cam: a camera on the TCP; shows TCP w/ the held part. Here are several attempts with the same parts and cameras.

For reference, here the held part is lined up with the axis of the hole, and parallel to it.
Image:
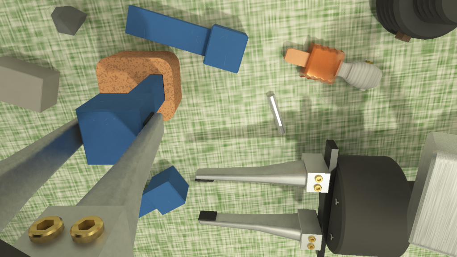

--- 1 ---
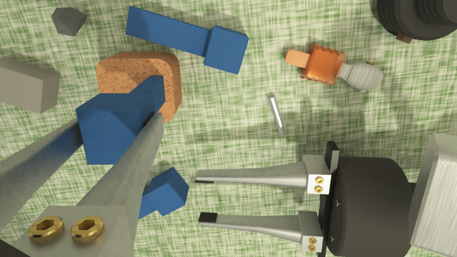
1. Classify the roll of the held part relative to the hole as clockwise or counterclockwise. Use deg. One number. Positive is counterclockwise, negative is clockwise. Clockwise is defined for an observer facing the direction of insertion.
0
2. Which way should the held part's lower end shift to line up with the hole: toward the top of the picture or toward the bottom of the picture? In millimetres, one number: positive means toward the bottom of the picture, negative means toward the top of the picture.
0.0
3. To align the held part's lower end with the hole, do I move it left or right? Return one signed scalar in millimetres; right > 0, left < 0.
0.0

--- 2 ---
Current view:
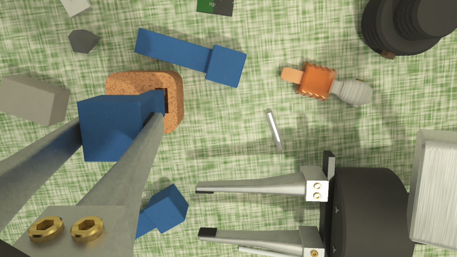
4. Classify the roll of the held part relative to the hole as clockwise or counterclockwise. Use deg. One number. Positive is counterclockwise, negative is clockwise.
0
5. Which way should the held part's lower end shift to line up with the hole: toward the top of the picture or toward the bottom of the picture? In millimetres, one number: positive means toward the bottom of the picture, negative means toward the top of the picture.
0.0
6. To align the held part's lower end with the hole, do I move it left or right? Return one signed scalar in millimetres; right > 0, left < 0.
0.1

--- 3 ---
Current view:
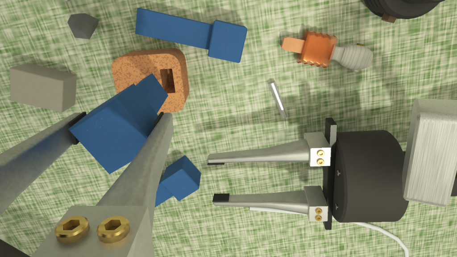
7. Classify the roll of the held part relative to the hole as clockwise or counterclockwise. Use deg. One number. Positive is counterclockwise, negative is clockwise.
27
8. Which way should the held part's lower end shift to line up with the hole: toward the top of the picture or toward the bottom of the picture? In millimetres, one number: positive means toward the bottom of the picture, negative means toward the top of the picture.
0.7
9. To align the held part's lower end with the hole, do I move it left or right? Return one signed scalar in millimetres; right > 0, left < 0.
5.3

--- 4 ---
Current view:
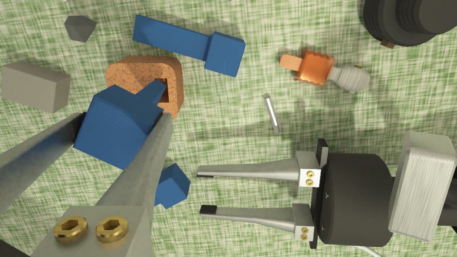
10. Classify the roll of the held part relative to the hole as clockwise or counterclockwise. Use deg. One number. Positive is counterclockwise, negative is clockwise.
-29
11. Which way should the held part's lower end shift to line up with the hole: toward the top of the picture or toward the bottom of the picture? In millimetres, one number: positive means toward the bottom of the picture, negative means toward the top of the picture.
2.5
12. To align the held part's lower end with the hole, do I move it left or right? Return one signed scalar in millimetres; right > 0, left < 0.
1.1

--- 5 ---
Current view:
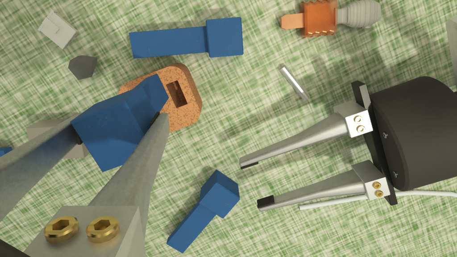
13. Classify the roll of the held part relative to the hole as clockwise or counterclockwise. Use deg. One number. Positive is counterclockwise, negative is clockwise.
0
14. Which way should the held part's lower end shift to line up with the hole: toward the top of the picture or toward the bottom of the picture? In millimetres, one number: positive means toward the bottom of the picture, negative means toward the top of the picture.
7.1
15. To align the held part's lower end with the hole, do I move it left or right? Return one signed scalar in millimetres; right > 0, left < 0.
13.0
